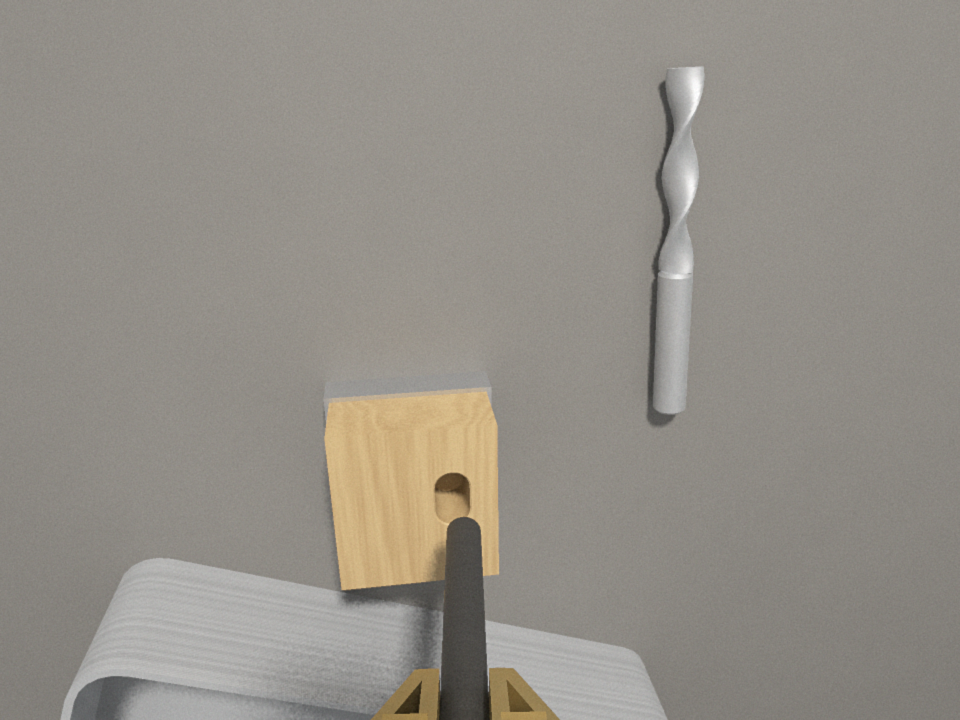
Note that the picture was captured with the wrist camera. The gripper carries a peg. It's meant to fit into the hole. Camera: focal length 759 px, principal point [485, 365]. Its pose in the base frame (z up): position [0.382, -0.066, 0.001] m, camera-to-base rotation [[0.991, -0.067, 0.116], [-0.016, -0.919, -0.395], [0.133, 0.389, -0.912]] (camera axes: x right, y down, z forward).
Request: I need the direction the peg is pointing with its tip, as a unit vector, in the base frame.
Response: [0.10, -0.10, -0.99]
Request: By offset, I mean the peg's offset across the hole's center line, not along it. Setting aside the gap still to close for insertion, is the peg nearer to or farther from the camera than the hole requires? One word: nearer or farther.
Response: nearer
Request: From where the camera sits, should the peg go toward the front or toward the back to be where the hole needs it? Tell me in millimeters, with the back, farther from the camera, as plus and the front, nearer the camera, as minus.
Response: +4 mm
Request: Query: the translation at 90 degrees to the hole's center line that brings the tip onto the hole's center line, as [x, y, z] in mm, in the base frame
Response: [-0.5, -3.7, 0.0]
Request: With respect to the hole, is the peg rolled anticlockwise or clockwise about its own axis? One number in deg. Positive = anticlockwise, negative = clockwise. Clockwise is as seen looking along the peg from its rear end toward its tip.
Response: -2
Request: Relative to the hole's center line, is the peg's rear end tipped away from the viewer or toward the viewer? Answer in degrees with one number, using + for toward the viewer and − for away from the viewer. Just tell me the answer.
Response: +7
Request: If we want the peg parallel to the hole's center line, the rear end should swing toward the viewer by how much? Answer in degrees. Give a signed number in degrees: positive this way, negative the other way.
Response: -7
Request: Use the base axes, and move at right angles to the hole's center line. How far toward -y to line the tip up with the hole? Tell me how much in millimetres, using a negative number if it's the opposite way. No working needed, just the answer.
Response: +4
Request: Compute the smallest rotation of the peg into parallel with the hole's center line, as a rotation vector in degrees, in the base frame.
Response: [6, 6, 0]
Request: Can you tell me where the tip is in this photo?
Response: [463, 544]
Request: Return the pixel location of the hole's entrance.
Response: [452, 499]
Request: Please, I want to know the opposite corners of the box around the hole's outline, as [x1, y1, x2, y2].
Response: [434, 473, 470, 524]
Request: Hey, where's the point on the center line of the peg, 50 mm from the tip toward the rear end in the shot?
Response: [464, 674]
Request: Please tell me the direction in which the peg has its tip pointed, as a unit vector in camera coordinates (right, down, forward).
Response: [-0.03, -0.30, 0.95]
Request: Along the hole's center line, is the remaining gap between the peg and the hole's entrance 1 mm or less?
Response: No
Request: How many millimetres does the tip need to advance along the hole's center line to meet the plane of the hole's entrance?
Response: 27 mm
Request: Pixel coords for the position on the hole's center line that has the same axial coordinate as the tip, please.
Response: [462, 556]
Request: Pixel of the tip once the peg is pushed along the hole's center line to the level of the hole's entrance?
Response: [453, 488]
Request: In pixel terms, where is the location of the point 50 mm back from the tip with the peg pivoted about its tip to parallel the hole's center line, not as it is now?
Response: [490, 693]
